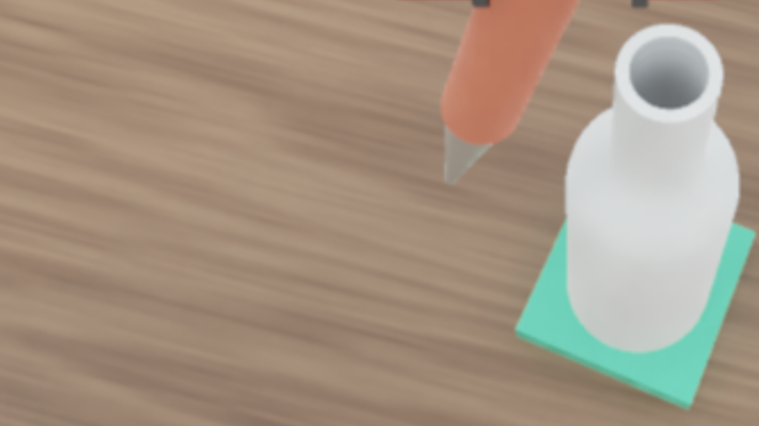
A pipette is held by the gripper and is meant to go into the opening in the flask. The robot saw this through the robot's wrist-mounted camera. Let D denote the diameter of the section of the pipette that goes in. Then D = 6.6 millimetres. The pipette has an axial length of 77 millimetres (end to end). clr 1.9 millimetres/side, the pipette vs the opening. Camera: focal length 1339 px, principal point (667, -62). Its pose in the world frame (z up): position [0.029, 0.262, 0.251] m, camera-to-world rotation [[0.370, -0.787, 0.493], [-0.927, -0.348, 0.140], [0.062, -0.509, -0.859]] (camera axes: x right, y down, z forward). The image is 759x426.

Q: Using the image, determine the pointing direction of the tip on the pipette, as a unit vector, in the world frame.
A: [-0.05, 0.21, -0.98]

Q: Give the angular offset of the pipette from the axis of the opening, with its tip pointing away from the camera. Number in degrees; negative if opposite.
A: +2

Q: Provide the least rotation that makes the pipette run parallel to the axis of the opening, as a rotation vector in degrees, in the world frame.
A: [-12, -3, 0]

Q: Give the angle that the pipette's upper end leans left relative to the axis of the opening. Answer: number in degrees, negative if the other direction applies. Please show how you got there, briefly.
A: Tip at (450, 178)
30 mm back along its center line: (492, 80)
If it were straight, that would be at (425, 68)
The difference has a component of 66.0 px right
At about 10.5 px/mm, that's 66.0 / 10.5 = 6.3 mm
Its upper end leans asin(6.3 / 30) = 12° that way, so its tip points left
So: -12

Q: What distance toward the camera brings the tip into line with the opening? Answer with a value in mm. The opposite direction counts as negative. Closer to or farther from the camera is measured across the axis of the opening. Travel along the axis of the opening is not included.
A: -16.0

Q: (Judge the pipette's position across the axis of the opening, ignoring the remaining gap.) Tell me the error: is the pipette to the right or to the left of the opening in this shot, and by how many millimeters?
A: To the left, 26.5 millimeters
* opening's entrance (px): (669, 72)
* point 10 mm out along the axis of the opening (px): (674, 37)
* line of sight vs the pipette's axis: 19 degrees
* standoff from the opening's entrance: 6.7 mm
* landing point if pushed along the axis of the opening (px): (454, 198)
